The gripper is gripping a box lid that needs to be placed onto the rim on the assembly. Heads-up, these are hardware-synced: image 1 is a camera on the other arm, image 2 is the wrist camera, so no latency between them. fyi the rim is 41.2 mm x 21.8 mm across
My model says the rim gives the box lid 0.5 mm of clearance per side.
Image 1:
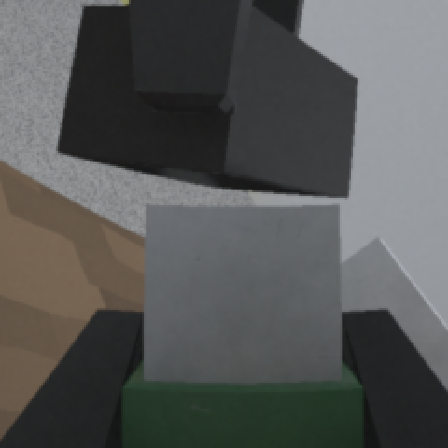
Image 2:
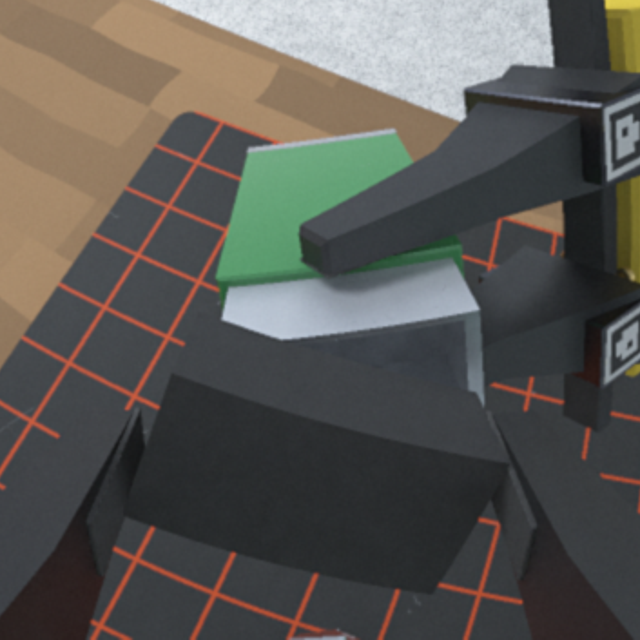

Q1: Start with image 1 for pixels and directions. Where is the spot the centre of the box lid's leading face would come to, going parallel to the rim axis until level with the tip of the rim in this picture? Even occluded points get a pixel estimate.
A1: [218, 207]
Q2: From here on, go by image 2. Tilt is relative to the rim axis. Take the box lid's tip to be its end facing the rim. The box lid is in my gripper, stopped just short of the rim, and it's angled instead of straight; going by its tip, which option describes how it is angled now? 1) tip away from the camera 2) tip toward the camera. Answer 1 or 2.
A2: 1
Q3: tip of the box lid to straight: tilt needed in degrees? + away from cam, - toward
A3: -7°
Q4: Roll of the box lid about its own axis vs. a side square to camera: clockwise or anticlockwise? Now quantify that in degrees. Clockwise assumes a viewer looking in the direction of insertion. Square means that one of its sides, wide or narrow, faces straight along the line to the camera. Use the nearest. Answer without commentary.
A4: 19° clockwise
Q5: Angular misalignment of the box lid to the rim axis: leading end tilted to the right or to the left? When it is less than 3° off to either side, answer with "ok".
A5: ok
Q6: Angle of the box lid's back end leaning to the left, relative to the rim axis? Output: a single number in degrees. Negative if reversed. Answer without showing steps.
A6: 1
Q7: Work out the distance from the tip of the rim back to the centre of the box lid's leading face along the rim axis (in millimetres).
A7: 3.8
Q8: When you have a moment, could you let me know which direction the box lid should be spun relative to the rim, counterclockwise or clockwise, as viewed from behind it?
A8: Counterclockwise
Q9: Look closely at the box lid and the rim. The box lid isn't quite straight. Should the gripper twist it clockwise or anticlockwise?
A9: anticlockwise
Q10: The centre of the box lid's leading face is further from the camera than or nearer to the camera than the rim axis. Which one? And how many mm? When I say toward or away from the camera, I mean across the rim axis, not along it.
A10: 3.9 mm further
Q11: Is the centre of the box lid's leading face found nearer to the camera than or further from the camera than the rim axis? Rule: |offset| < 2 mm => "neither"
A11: Further
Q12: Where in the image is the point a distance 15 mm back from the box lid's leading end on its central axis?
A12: [312, 475]
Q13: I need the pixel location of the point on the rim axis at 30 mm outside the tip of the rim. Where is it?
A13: [374, 513]
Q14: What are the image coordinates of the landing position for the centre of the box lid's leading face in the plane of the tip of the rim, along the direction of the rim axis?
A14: [312, 409]
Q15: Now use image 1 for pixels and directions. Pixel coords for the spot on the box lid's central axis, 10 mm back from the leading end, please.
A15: [226, 119]
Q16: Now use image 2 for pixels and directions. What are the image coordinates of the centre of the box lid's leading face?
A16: [312, 423]
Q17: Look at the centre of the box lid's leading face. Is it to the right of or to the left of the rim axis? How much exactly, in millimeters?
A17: 7.3 mm left
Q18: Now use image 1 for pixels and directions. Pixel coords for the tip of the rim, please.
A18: [242, 207]
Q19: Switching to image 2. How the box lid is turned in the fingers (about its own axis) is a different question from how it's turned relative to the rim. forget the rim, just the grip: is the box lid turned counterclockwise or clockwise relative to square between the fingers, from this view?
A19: clockwise
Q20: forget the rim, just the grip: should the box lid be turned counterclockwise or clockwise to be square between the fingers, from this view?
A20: counterclockwise
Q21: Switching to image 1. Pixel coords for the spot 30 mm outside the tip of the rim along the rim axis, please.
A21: [242, 6]
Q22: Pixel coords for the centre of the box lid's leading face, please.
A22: [219, 182]
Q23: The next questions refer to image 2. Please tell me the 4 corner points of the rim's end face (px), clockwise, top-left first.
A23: [216, 345], [479, 309], [484, 415], [240, 449]
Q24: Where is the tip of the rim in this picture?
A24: [356, 386]
